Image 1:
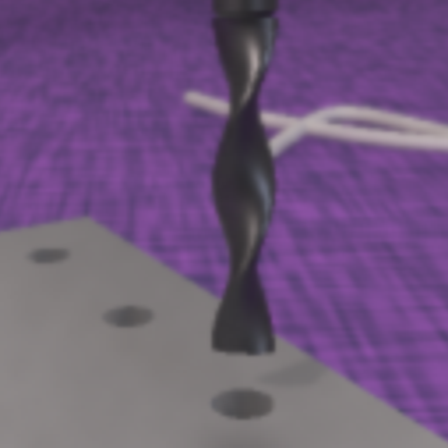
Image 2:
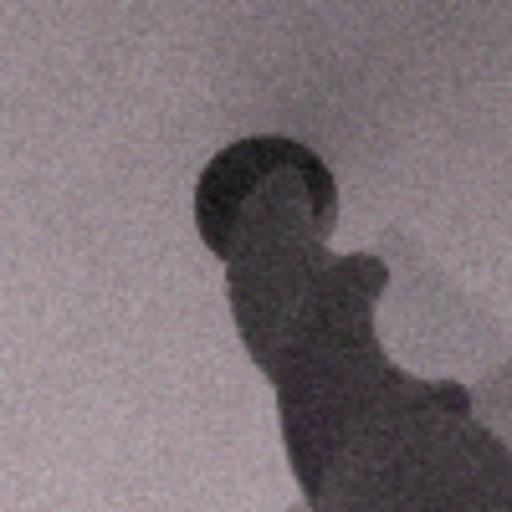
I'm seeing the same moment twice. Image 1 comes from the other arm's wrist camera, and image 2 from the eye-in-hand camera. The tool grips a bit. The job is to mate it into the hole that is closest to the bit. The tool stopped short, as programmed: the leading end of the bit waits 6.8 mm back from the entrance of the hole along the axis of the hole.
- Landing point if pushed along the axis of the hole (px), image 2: (278, 205)
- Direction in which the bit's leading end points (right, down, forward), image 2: [-0.20, -0.20, 0.96]
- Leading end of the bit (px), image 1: (242, 350)
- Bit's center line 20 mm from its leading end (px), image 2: (337, 346)
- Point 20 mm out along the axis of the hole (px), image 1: (242, 249)
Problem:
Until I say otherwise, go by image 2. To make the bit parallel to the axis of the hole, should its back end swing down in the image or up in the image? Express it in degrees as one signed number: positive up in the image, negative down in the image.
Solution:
+0.4
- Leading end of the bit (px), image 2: (279, 235)
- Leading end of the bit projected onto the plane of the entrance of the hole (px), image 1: (242, 401)
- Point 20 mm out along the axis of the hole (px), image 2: (267, 305)
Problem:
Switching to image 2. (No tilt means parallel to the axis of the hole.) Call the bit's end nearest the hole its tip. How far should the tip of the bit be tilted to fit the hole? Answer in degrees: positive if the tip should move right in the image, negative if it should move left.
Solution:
+6.9°
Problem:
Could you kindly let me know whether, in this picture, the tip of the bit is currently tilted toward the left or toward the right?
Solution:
The tip is tilted toward the left.
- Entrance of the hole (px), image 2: (266, 205)
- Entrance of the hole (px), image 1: (242, 403)
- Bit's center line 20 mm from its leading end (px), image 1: (243, 187)
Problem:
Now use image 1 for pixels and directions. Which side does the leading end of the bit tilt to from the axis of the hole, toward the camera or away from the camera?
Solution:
Toward
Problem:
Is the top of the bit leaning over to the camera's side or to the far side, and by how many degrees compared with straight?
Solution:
To the far side, 6.9 degrees.
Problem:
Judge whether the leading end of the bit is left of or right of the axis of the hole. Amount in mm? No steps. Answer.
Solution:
0.0 mm
